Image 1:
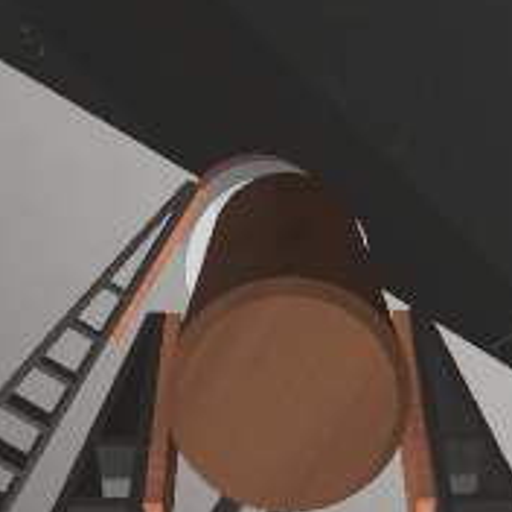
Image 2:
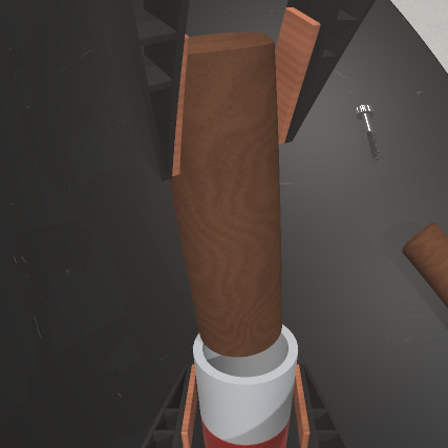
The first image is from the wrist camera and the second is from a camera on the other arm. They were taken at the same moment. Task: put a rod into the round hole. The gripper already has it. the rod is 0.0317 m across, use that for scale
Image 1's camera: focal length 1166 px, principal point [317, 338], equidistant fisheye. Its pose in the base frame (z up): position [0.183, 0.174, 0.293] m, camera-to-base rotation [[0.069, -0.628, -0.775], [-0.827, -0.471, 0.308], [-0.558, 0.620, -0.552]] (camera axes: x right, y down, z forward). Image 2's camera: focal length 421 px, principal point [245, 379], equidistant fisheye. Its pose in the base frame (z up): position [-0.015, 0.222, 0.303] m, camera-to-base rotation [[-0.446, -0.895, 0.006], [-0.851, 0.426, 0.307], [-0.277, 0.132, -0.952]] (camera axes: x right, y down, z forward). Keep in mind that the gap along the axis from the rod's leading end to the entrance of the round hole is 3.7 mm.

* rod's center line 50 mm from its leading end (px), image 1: [287, 301]
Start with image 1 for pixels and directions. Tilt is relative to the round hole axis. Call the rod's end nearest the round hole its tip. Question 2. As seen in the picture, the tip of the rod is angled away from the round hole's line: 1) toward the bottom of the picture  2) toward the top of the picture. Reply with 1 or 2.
2
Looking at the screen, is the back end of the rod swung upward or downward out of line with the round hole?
downward
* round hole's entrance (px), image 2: [245, 346]
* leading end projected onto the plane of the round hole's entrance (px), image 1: [284, 242]
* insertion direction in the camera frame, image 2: [0.00, 0.69, 0.72]
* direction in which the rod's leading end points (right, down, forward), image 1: [-0.03, -0.27, 0.96]
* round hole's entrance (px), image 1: [278, 267]
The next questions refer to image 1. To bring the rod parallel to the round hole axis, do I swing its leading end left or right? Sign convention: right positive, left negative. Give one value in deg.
-6
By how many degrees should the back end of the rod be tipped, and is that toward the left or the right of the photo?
6°, toward the right.
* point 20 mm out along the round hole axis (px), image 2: [245, 303]
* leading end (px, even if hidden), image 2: [240, 329]
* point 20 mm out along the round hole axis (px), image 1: [288, 284]
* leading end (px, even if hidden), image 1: [286, 244]
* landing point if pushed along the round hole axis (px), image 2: [240, 337]
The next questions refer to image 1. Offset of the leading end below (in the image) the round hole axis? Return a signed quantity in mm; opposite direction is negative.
-5
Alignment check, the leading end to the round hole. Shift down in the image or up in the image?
down
